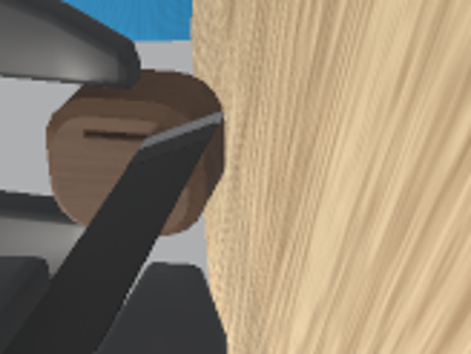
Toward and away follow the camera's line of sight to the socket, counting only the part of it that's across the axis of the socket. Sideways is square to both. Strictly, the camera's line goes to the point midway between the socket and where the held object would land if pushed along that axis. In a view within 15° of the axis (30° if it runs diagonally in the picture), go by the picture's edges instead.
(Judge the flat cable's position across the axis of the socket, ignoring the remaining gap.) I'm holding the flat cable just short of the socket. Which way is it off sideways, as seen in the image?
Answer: Right.
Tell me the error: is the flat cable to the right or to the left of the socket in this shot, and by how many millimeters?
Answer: To the right, 6.3 millimeters
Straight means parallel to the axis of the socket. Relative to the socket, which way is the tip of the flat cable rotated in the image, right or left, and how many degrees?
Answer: Left, 1.8 degrees
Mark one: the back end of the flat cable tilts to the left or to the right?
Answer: right
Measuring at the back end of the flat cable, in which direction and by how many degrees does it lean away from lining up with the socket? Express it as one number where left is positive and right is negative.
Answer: -1.8°
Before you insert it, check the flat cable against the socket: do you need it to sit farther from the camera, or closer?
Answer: Farther
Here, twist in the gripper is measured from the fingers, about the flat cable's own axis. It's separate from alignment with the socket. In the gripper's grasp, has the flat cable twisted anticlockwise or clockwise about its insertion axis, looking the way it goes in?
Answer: Anticlockwise
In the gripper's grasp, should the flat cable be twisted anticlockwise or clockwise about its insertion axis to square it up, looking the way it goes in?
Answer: Clockwise
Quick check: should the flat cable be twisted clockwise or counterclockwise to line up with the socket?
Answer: clockwise
